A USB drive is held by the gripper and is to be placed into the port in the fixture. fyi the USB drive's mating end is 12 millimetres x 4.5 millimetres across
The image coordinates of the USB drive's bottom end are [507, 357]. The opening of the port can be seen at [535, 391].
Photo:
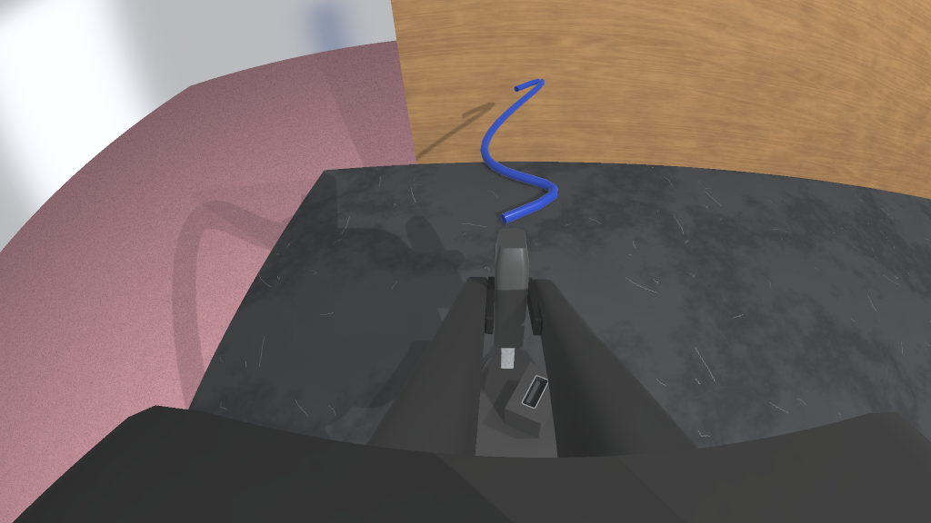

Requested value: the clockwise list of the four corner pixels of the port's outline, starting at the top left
[536, 375], [548, 380], [534, 408], [522, 402]

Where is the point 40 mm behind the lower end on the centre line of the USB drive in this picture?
[511, 261]

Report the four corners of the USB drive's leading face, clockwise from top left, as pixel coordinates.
[501, 346], [512, 346], [513, 369], [500, 368]

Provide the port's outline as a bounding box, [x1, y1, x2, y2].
[522, 375, 548, 408]

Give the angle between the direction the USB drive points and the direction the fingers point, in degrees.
76°

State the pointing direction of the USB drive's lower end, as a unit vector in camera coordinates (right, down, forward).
[0.02, 0.87, 0.49]

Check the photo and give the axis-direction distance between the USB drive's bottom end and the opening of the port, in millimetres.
3 mm

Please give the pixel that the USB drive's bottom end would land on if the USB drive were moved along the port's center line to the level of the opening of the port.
[507, 362]

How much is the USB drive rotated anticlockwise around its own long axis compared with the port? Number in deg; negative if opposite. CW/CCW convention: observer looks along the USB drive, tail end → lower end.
26

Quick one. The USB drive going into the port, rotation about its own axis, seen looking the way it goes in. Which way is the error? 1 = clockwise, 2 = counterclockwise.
2

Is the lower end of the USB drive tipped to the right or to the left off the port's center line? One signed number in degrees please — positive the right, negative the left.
-1

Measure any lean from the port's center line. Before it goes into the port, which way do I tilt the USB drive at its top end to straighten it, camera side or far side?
Camera side

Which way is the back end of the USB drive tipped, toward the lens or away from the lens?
Away from the lens

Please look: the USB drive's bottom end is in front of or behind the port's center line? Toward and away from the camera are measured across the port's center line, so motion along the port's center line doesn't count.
behind

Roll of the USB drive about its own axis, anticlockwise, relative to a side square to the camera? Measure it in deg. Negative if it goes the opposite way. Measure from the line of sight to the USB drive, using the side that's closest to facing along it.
2

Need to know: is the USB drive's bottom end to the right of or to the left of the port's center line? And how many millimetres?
left, 11 mm
